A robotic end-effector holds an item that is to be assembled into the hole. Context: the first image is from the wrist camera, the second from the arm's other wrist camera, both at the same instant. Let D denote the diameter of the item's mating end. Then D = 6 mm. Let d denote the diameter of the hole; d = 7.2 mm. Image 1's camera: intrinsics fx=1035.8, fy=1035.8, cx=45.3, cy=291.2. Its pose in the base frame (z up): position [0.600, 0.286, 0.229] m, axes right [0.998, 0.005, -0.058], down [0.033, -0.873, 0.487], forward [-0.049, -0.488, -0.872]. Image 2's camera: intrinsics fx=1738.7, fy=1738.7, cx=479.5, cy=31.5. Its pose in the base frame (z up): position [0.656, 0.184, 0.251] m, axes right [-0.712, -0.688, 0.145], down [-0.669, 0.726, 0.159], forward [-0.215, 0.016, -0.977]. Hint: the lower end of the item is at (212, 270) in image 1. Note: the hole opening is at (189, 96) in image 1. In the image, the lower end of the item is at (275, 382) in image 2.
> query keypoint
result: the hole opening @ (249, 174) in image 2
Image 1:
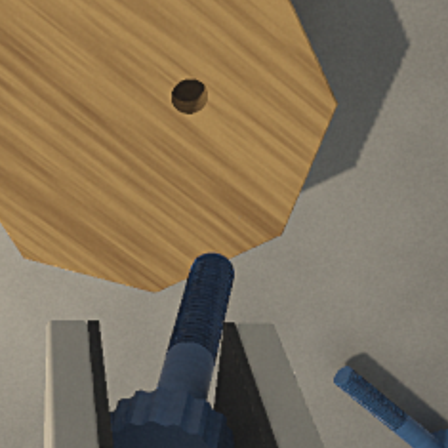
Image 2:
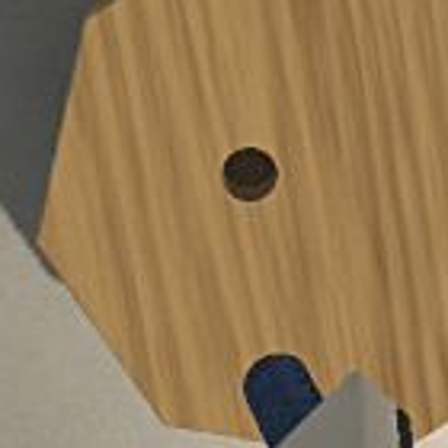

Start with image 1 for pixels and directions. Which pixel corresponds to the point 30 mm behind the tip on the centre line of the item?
(178, 408)

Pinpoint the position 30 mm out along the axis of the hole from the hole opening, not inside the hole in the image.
(200, 153)

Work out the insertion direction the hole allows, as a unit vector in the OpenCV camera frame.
[0.06, -0.49, 0.87]

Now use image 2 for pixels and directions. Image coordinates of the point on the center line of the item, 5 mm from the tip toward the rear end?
(288, 407)

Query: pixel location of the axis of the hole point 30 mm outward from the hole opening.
(253, 239)

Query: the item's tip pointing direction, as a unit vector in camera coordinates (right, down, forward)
[-0.33, -0.24, 0.91]

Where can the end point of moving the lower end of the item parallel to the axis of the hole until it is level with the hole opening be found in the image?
(258, 181)

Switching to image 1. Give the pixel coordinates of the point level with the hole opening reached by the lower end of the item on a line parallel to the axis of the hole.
(182, 96)

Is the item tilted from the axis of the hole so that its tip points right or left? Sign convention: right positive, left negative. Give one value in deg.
12.2

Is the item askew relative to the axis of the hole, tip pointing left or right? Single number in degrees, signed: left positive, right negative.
-12.2

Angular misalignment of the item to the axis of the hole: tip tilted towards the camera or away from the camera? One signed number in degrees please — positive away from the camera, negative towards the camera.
-0.8

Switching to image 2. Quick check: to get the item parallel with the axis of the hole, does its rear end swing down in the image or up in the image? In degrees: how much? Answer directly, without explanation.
up, 5.4°

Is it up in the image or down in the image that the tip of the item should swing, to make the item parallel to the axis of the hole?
down
